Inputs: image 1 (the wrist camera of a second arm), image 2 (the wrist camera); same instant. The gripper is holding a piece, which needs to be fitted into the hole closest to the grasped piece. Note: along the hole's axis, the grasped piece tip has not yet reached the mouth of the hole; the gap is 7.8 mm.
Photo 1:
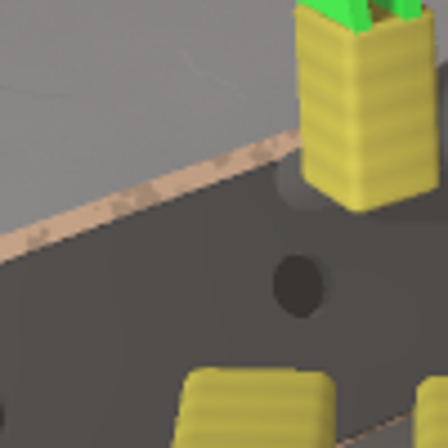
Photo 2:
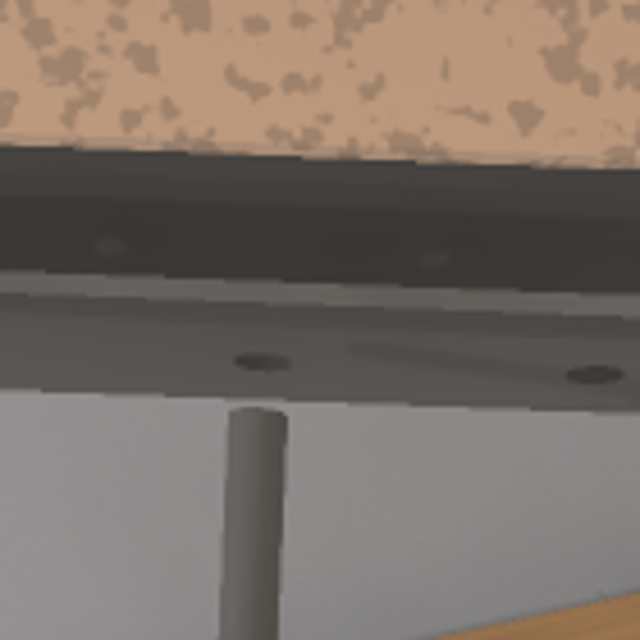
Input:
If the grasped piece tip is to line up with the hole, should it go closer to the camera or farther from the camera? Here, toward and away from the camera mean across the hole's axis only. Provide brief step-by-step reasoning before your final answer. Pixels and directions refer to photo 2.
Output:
Photo 2: tip at (258, 415), hole at (263, 362)
Photo 1: tip at (304, 179), hole at (303, 285)
Let g be the gap along the axis, d the offset away from photo 2's camera, and s the offset to the right in photo 2
s ≈ -0.4 mm
In photo 2 it looks 4.9 mm out along the axis: 0.96 g + 0.27 d = 4.9
In photo 1 it looks -9.5 mm across the axis (down is positive): 1.0 d - 0.08 s = -9.5
Solving: g = 7.8 mm, d = -9.5 mm
Answer: farther
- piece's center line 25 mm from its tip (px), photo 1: (427, 136)
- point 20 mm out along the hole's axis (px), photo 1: (398, 262)
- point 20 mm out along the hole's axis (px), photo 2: (257, 554)
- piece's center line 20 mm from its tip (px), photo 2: (248, 619)
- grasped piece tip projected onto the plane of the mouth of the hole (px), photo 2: (260, 334)
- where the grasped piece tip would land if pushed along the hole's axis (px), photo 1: (270, 191)
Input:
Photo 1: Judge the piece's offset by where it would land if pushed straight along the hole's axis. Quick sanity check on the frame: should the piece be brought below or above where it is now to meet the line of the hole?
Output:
Below
